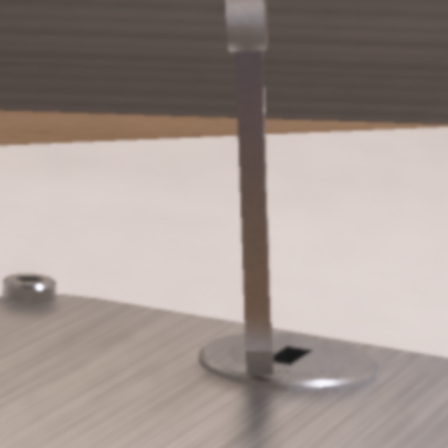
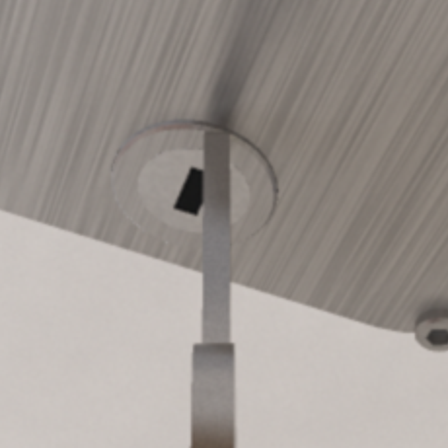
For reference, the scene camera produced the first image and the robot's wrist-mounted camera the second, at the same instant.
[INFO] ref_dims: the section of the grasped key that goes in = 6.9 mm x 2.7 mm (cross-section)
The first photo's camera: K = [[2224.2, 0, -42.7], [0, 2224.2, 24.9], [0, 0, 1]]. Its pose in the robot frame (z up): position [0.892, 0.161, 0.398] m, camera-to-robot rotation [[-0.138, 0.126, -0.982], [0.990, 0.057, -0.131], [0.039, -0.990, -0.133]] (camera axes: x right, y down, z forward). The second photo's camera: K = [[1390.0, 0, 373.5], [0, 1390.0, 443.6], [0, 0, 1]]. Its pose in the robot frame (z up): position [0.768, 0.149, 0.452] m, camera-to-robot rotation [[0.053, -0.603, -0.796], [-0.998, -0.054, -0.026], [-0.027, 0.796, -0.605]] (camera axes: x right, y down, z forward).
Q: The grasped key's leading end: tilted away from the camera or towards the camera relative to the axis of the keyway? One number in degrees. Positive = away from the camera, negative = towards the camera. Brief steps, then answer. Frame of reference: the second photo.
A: If it were straight, the grasped key would be seen about 41° from end-on
It's seen about 44° from end-on
Its tail end leans 44 - 41 = 3° away from the camera, so its leading end points towards the camera
=> -3
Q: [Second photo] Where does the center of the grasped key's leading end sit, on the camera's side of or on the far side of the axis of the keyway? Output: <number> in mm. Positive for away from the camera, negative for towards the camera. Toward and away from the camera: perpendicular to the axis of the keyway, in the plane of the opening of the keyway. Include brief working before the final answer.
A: The second photo: leading end at (217, 138), keyway at (194, 191)
The first photo: leading end at (260, 372), keyway at (288, 355)
Let g be the gap along the axis, d the offset away from the second photo's camera, and s the offset to the right in the second photo
s ≈ 1.7 mm
In the second photo it looks -6.1 mm out along the axis: 0.69 g + 0.73 d - 0.01 s = -6.1
In the first photo it looks -1.9 mm out along the axis: 0.96 g + 0.27 d + 0.03 s = -1.9
Solving: g = 0.4 mm, d = -8.7 mm
=> -8.7
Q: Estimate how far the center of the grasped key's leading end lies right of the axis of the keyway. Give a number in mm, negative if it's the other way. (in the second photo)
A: 1.7
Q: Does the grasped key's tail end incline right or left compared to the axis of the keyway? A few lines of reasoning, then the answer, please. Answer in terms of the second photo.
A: Leading end at (217, 138)
30 mm back along its center line: (216, 355)
If it were straight, that would be at (188, 343)
The difference has a component of 30.5 px right
At about 10.33 px/mm, that's 30.5 / 10.33 = 3.0 mm
Its tail end leans asin(3.0 / 30) = 6° that way, so its leading end points left
=> right
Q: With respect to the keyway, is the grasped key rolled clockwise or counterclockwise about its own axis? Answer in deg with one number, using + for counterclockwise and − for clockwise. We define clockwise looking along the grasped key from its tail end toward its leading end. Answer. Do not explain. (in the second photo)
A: 20
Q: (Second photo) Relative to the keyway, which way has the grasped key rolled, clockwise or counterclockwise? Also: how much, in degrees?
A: counterclockwise, 20°
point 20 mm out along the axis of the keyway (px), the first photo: (299, 172)
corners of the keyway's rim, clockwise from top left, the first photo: (263, 361), (287, 346), (313, 350), (290, 365)
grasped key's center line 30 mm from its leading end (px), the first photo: (250, 84)
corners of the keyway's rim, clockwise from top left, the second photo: (191, 165), (216, 174), (197, 216), (172, 208)
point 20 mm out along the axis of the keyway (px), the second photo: (174, 320)
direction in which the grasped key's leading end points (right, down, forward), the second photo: [-0.06, -0.83, 0.55]
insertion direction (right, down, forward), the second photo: [0.03, -0.80, 0.60]
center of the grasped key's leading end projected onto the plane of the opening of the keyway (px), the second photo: (217, 136)
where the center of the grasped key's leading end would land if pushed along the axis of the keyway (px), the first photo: (259, 375)
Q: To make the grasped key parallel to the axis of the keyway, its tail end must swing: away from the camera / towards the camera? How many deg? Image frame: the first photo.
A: towards, 3°
